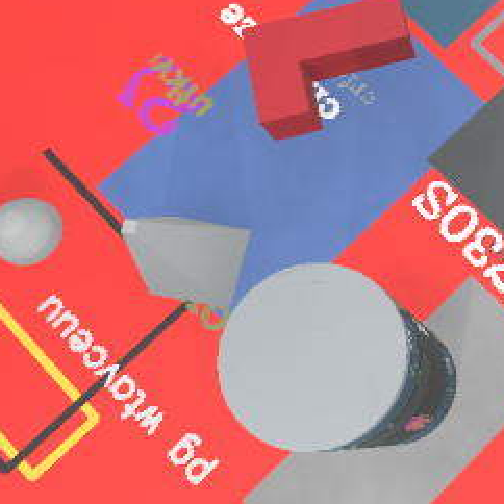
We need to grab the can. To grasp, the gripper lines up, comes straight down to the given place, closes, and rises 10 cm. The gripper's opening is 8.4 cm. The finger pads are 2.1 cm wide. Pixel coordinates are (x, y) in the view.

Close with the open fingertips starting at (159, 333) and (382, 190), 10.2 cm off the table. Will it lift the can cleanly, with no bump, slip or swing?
No.
